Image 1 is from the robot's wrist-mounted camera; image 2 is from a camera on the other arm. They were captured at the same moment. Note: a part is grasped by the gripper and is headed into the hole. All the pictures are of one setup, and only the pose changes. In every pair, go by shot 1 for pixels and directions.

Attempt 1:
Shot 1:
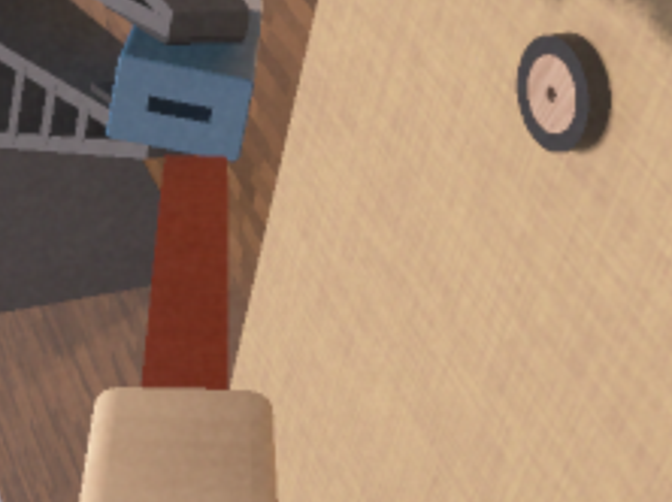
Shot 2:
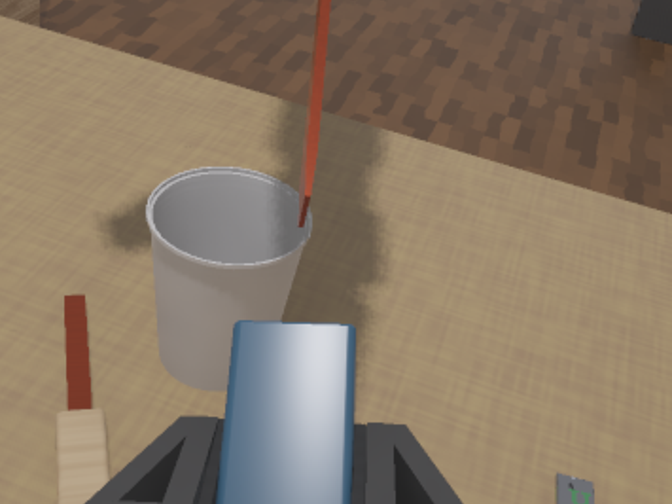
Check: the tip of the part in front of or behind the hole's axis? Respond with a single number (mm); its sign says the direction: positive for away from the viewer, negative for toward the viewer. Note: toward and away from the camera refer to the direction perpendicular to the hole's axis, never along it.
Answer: -1

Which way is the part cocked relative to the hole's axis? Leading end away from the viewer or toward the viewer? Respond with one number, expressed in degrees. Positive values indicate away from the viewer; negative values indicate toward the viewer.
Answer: -1
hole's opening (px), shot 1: (179, 109)
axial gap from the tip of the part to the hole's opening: 24 mm

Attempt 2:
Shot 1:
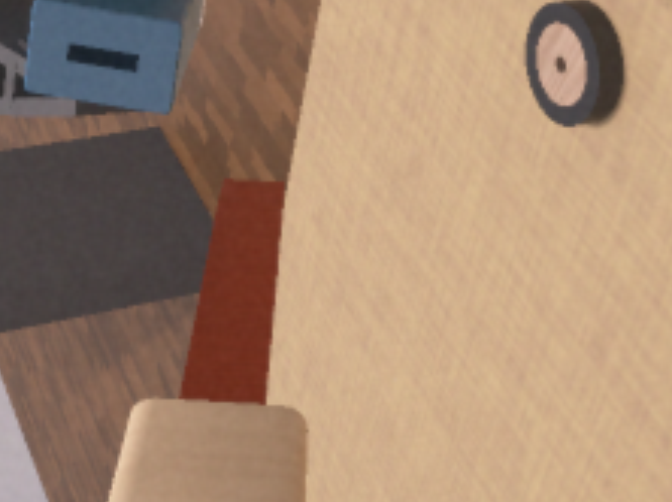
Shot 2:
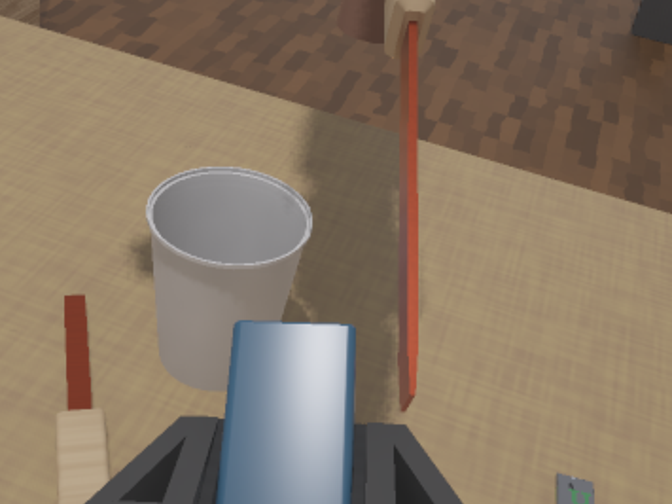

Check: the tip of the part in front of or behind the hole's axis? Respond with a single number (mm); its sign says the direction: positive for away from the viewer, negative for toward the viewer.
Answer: 12

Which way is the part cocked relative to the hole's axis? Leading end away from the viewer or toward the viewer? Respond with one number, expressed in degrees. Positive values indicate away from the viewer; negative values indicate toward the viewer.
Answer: 0
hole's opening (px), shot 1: (102, 57)
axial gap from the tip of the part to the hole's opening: 1 mm

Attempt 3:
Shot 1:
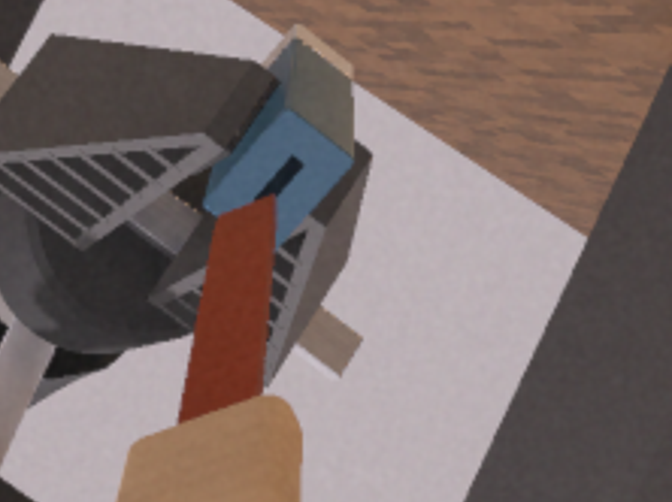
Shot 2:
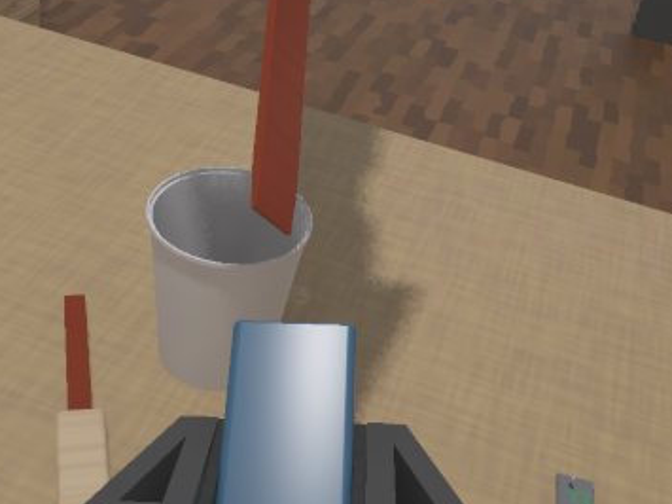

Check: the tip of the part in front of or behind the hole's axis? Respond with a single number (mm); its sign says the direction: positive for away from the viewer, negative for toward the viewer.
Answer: -3

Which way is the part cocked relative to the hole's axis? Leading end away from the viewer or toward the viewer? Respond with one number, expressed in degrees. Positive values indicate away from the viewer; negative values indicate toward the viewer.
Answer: 1
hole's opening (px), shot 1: (278, 182)
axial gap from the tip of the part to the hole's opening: 20 mm

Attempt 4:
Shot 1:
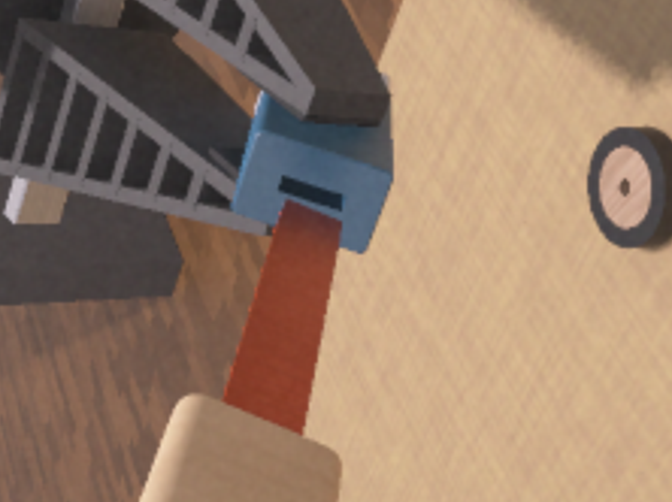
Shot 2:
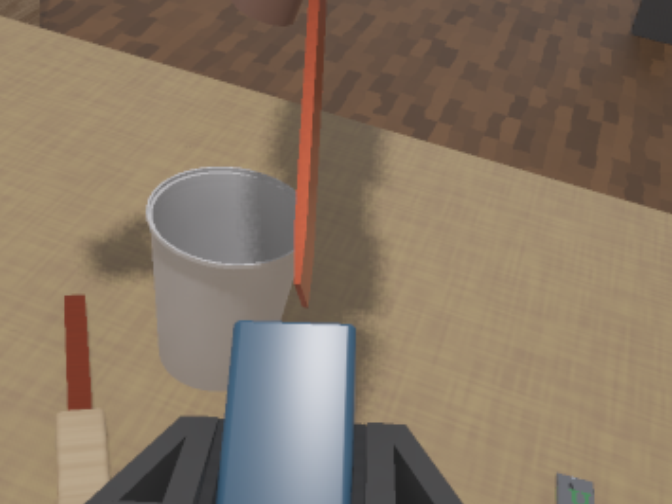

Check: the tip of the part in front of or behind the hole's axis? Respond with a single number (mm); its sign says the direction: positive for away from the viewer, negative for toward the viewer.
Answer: 0

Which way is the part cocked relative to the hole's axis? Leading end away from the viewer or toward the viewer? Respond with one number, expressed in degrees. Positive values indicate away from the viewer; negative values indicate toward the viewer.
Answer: 1
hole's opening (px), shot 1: (311, 193)
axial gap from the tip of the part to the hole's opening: 8 mm

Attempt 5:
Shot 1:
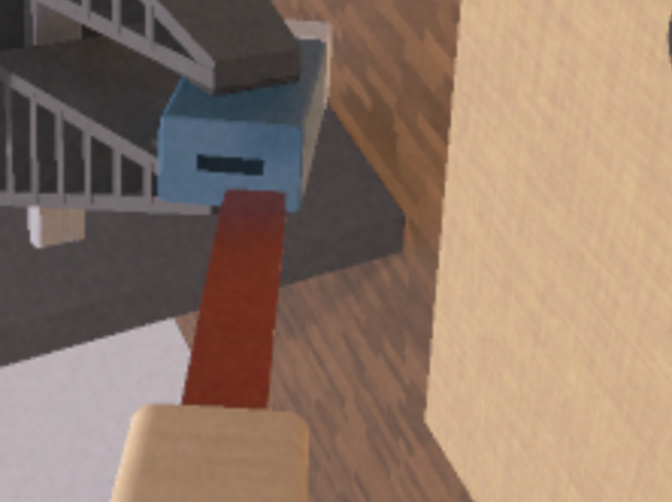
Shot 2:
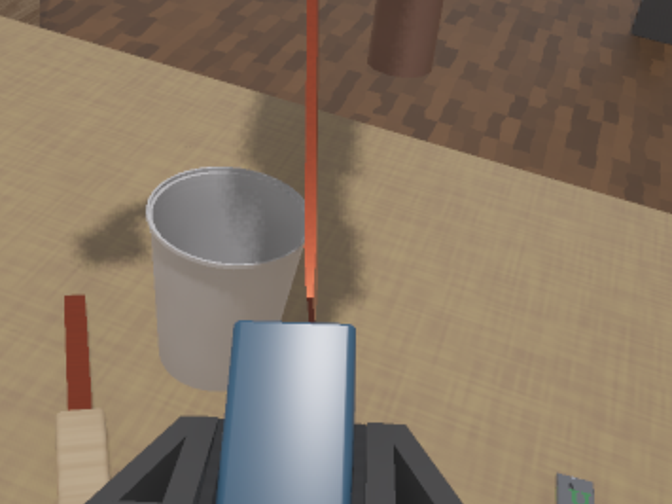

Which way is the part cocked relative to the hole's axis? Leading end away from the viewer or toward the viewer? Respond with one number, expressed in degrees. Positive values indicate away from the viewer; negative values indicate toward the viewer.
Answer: 4
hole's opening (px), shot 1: (230, 165)
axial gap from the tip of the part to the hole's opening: 8 mm

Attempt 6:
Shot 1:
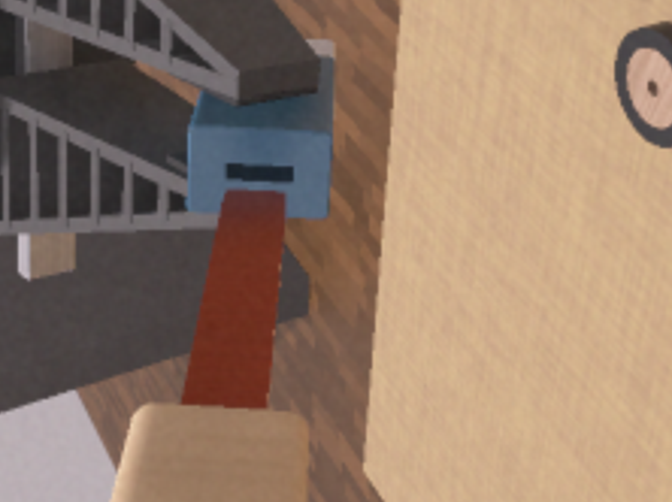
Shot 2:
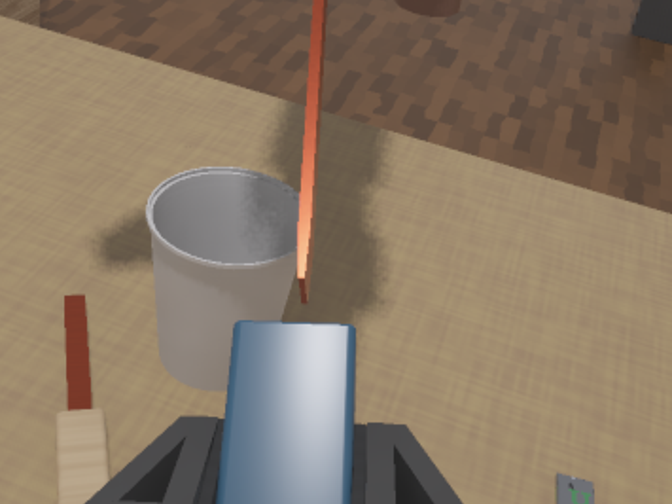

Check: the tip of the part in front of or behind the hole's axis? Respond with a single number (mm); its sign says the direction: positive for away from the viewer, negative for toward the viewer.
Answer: 0

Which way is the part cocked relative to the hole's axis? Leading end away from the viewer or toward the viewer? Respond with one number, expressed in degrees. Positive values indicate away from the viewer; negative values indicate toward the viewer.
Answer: 0
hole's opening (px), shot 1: (259, 173)
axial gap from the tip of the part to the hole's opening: 9 mm
